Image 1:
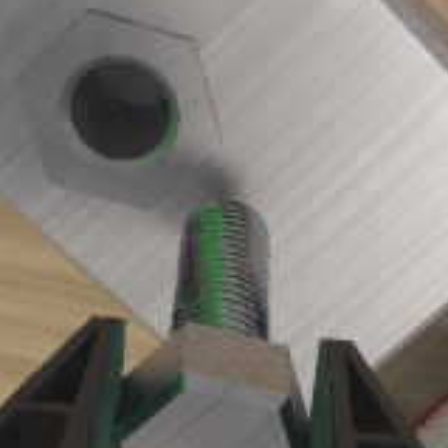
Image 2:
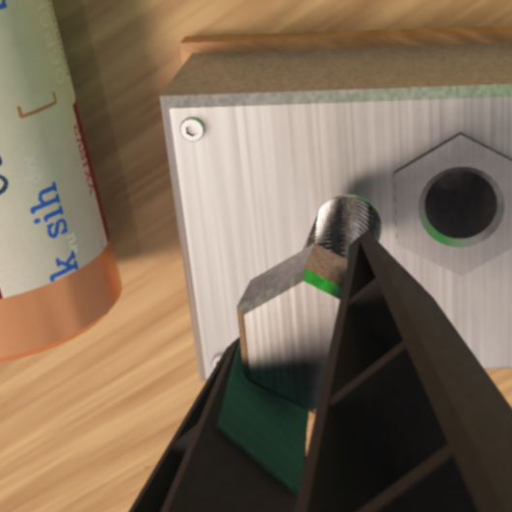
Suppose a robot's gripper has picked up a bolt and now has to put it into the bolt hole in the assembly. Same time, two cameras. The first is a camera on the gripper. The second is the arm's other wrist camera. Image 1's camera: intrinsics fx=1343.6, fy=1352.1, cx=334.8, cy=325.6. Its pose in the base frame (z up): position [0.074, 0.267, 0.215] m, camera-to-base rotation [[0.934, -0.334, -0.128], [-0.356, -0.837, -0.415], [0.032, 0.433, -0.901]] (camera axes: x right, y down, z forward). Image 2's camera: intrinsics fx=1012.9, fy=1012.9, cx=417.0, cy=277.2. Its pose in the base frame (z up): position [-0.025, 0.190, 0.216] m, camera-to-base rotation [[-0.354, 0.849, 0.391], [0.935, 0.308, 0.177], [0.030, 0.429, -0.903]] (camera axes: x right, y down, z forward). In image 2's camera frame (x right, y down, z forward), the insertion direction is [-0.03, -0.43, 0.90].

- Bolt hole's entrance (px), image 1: [119, 114]
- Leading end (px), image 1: [226, 237]
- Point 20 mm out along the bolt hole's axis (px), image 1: [100, 164]
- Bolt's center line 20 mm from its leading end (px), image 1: [221, 315]
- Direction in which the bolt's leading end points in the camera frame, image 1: [-0.04, -0.52, 0.86]
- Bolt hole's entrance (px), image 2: [461, 207]
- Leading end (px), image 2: [349, 224]
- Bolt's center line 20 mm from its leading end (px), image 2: [335, 266]
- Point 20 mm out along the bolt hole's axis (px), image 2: [469, 252]
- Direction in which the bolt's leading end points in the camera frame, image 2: [0.05, -0.38, 0.93]
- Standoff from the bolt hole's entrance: 6.6 mm
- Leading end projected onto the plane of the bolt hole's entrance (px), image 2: [350, 211]
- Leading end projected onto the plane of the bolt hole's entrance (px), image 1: [228, 219]
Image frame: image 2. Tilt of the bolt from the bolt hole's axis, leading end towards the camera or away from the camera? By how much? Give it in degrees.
4° away
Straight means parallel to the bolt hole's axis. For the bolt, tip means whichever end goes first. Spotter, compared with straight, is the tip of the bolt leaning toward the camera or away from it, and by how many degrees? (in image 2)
Away from the camera, 4°
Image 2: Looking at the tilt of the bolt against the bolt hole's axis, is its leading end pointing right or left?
Right
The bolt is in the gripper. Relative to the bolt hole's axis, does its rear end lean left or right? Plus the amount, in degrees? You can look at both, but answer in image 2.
4° left
